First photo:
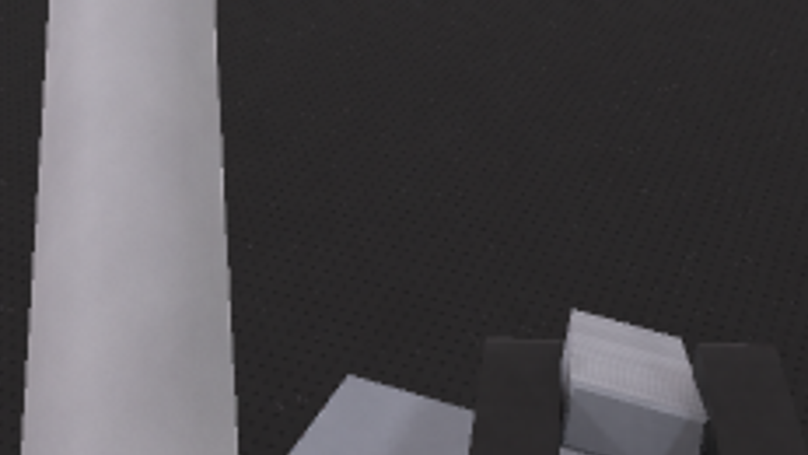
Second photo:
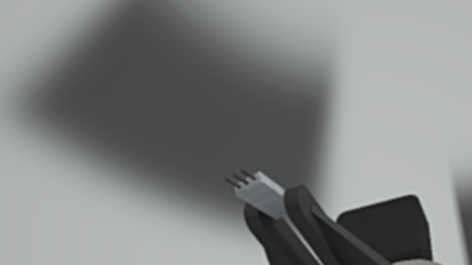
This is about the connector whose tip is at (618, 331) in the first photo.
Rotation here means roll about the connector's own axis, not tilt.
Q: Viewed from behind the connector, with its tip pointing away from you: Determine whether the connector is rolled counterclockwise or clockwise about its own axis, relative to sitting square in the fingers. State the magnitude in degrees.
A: 12 degrees clockwise
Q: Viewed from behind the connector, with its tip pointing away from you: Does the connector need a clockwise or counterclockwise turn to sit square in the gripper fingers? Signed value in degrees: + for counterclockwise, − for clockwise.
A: +12
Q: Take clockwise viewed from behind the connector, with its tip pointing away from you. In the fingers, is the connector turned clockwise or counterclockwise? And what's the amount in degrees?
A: 12 degrees clockwise
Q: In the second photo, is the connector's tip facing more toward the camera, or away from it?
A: Toward
